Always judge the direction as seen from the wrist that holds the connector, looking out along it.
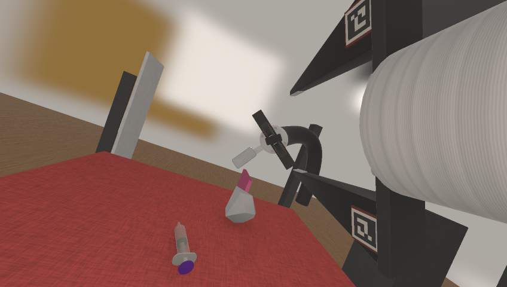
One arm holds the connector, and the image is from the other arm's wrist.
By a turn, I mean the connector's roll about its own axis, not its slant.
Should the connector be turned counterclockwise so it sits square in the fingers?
no
